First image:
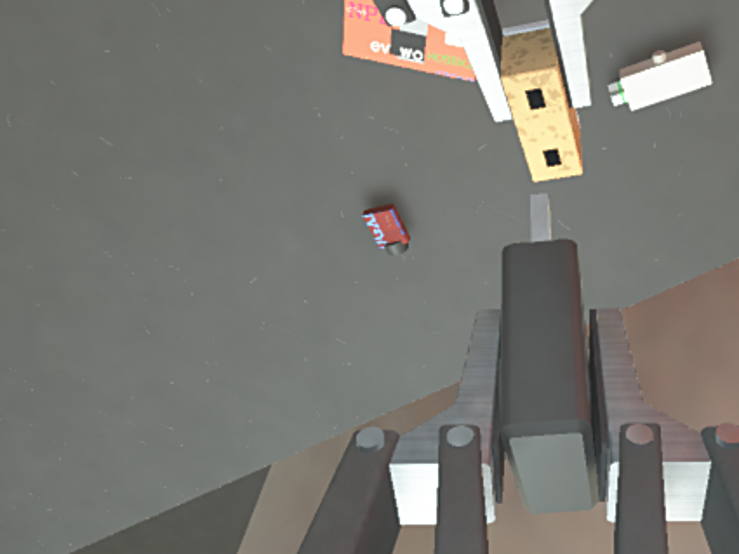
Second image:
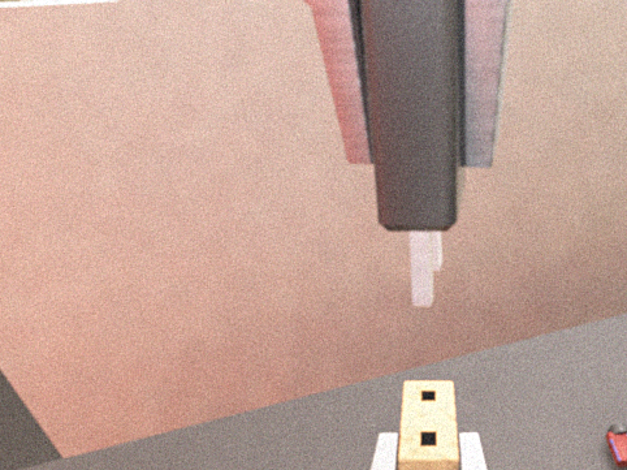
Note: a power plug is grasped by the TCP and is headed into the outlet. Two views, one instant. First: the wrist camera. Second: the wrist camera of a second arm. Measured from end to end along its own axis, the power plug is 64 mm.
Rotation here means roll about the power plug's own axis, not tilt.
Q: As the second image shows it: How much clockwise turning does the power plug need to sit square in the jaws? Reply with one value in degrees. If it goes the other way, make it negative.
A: 5
